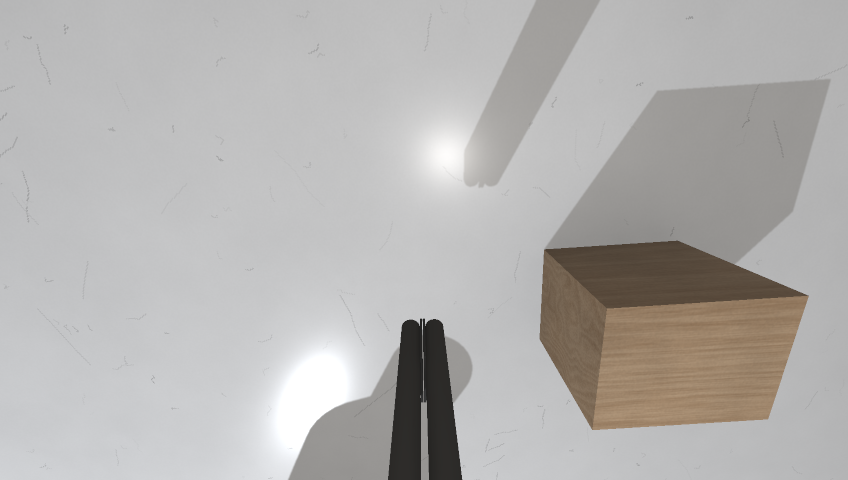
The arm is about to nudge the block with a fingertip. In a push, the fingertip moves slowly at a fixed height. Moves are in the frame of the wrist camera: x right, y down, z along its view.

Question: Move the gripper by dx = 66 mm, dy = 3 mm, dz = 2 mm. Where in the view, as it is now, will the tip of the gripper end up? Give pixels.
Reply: (622, 346)

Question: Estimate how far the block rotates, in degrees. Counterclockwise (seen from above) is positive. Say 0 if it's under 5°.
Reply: 0
